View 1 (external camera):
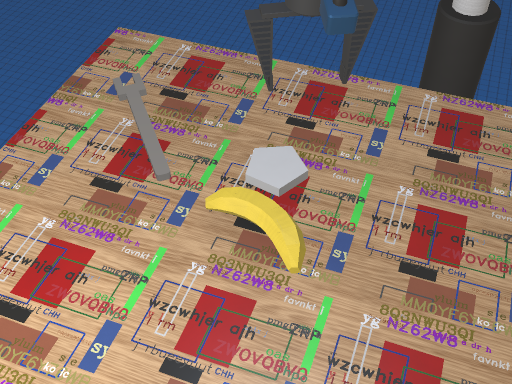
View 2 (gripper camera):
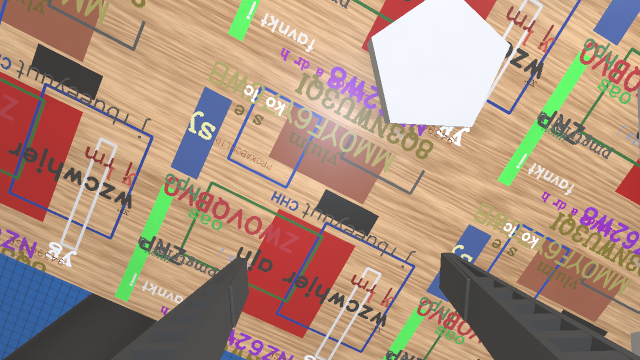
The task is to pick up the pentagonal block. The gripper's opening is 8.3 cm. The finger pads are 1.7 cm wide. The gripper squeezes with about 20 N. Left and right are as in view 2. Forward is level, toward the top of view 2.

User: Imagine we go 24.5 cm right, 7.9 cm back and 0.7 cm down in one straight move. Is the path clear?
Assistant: Yes
